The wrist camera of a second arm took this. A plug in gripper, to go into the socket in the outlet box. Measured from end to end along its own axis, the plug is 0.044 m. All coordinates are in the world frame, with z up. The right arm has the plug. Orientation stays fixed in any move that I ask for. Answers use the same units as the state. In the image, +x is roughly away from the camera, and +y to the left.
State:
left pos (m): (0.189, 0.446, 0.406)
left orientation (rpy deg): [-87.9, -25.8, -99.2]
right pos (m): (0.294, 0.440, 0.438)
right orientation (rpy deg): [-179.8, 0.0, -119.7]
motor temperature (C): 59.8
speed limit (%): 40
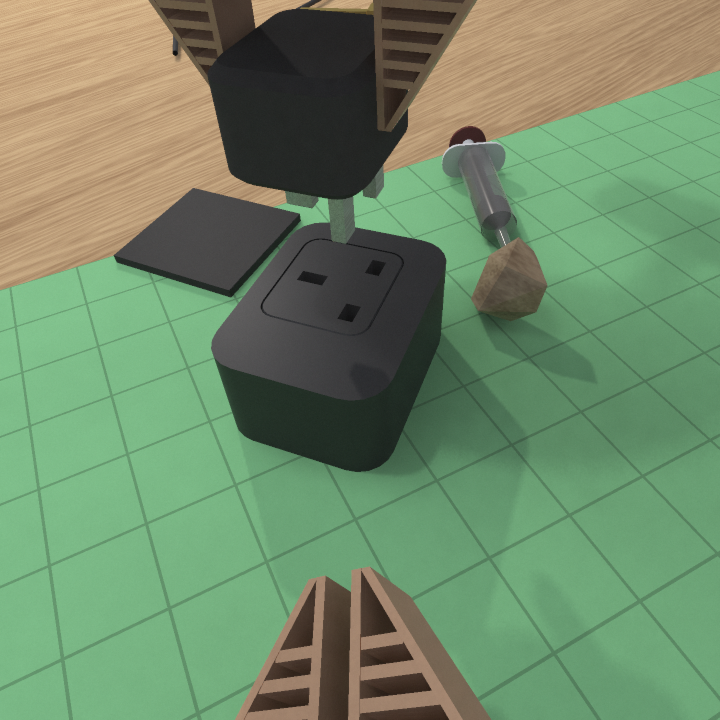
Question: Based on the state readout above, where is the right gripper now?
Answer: (0.294, 0.440, 0.438)

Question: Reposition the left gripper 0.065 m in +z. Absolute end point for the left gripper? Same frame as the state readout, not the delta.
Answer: (0.189, 0.446, 0.471)

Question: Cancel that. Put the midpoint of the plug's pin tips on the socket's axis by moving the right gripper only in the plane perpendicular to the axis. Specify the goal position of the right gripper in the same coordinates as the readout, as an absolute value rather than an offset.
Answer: (0.294, 0.440, 0.438)
